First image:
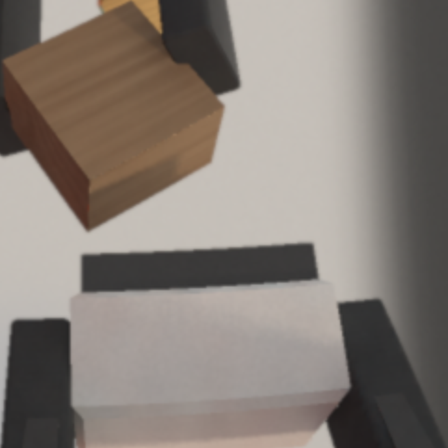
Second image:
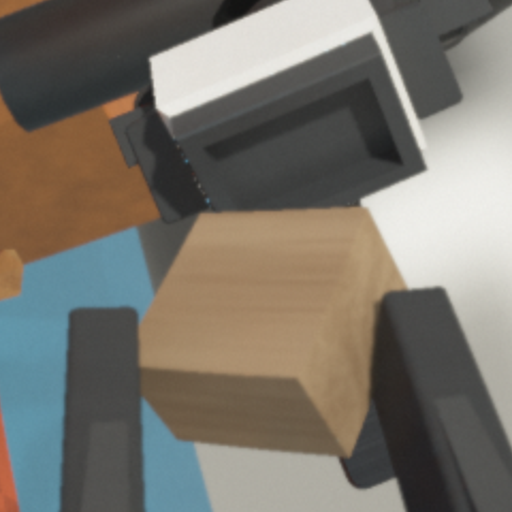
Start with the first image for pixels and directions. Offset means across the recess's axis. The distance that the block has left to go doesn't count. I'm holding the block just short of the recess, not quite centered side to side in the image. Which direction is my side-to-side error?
Leftward.
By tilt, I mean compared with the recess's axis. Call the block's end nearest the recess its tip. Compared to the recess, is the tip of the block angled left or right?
Right.
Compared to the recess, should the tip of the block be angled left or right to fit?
Left.
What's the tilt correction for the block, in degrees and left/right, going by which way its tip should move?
31° left
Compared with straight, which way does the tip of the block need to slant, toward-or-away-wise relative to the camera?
Toward the camera
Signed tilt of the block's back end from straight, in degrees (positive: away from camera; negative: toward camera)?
-4°
